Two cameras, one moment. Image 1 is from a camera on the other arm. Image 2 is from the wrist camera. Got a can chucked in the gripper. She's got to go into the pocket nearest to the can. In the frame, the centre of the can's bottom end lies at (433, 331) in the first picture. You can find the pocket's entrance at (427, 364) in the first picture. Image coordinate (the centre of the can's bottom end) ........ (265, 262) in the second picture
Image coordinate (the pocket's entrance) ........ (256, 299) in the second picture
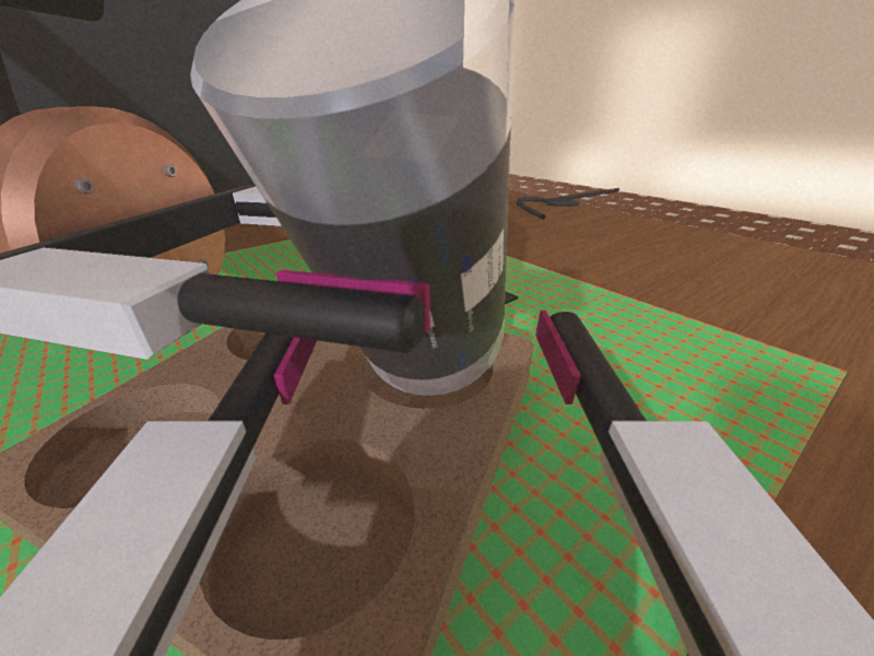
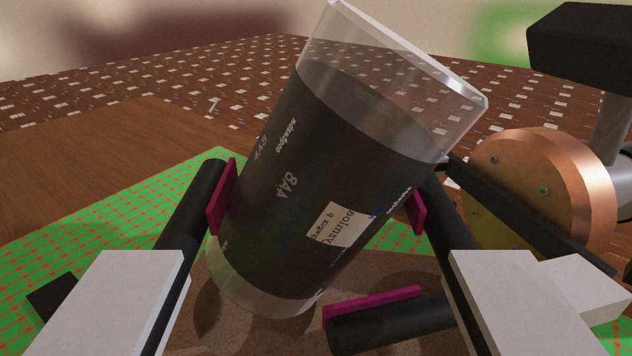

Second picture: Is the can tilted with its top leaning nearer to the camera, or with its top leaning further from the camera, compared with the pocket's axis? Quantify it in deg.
nearer, 8°
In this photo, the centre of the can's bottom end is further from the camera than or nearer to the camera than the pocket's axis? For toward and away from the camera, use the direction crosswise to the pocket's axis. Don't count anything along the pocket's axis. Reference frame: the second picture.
further
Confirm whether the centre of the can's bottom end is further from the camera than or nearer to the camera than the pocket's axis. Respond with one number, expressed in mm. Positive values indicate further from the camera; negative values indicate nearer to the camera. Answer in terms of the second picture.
+3
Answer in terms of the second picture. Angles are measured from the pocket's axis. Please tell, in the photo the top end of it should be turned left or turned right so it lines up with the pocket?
left
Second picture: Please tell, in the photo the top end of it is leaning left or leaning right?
right
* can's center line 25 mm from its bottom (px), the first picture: (423, 298)
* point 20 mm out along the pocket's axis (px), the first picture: (426, 328)
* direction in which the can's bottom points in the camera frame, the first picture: [0.15, 0.50, 0.85]
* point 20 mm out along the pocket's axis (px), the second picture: (252, 273)
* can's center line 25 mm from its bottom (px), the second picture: (288, 229)
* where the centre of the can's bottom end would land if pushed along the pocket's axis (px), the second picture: (269, 291)
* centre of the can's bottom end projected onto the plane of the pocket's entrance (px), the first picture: (433, 373)
